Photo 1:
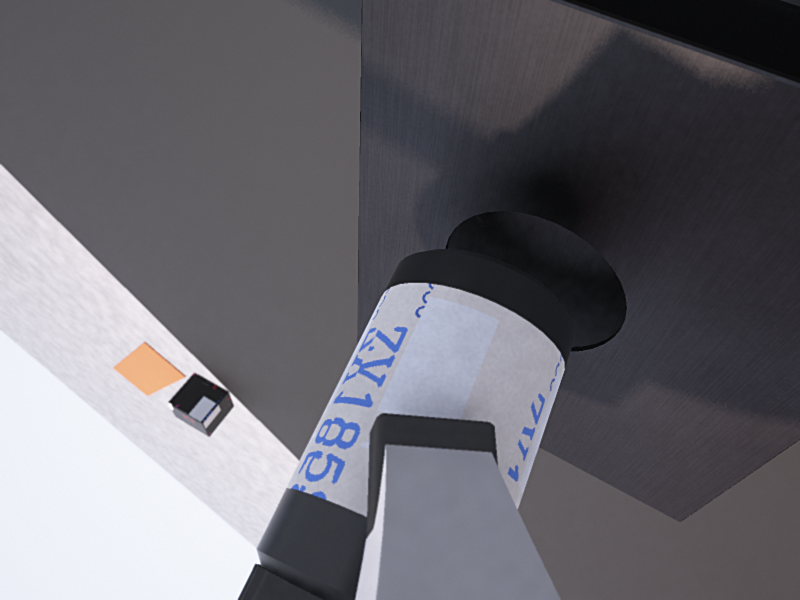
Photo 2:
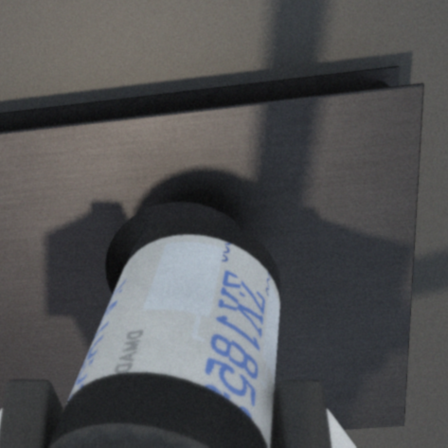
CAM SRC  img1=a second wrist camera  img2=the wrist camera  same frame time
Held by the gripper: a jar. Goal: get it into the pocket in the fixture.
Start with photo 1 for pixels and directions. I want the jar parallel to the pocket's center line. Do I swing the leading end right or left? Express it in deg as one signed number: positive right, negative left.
7
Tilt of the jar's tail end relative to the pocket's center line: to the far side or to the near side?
far side
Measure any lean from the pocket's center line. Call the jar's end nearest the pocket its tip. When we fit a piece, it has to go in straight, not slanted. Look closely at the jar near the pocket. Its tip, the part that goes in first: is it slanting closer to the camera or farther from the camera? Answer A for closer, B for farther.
A
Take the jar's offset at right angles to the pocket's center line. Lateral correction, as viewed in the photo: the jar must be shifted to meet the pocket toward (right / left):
Right
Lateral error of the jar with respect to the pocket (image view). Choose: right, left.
Left
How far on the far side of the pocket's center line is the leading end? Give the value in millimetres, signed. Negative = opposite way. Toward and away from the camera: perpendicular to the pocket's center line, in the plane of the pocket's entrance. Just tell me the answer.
-6
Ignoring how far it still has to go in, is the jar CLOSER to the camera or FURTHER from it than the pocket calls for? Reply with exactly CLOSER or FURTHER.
CLOSER
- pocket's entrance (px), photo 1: [530, 286]
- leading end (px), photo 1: [485, 300]
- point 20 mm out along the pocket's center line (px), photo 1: [493, 351]
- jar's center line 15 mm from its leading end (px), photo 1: [459, 362]
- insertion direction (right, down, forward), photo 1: [0.49, -0.69, 0.54]
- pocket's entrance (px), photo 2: [181, 271]
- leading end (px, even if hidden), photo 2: [203, 277]
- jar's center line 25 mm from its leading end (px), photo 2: [186, 347]
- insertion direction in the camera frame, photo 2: [0.04, -0.44, 0.90]
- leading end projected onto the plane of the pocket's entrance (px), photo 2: [203, 250]
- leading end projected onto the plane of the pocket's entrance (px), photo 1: [511, 256]
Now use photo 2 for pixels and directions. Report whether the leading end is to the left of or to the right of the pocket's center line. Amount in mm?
right, 6 mm
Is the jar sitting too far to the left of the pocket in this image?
No
